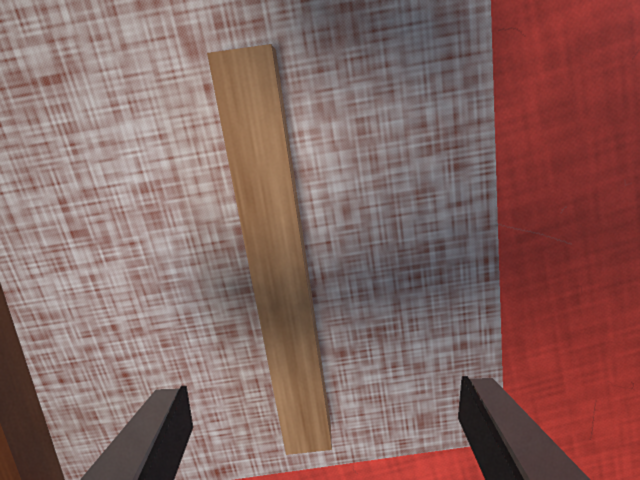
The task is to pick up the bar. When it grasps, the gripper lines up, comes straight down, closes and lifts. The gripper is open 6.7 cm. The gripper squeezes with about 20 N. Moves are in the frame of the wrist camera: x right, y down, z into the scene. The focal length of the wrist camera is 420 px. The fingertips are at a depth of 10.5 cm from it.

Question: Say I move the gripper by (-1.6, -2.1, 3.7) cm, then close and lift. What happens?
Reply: The fingers miss it, and close on air.

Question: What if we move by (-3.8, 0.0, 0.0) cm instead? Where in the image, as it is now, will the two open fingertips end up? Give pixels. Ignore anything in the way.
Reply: (38, 406) and (307, 396)

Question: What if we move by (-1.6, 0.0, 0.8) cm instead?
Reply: (141, 393) and (390, 385)
